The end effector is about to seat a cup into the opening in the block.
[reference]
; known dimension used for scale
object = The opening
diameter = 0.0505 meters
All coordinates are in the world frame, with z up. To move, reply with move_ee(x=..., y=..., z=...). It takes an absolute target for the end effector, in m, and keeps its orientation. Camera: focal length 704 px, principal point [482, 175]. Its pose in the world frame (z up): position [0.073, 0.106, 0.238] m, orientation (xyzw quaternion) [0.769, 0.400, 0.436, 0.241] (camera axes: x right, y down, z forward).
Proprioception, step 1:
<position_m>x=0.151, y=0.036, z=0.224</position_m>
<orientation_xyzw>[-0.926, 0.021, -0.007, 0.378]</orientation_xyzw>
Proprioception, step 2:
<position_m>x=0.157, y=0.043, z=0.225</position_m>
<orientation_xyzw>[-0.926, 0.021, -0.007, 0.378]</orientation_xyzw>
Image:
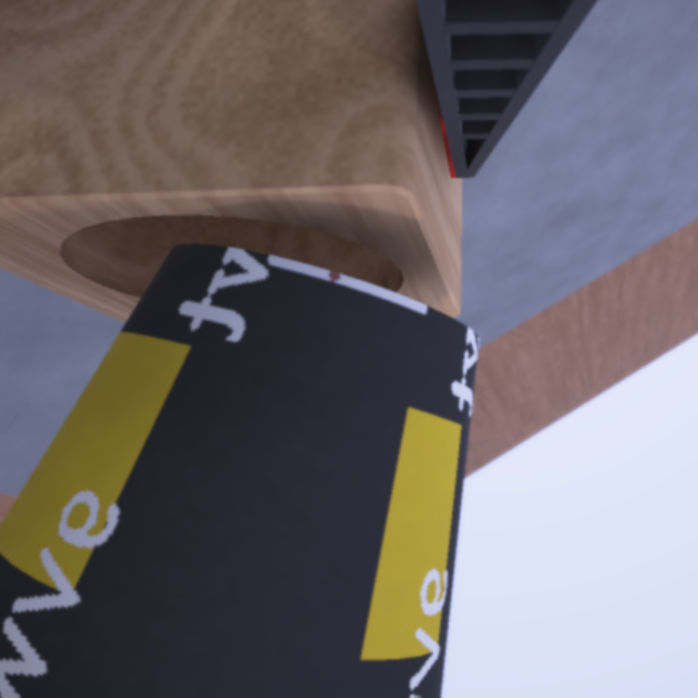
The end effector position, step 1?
x=0.151, y=0.036, z=0.224
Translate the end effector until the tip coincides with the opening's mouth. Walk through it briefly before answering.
Now at x=0.157, y=0.043, z=0.225
Move by x=0.005, y=-0.013, z=-0.015
x: 0.157 + 0.005 = 0.162
y: 0.043 - 0.013 = 0.030
z: 0.225 - 0.015 = 0.210
So: move_ee(x=0.162, y=0.030, z=0.210)
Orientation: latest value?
[-0.926, 0.021, -0.007, 0.378]
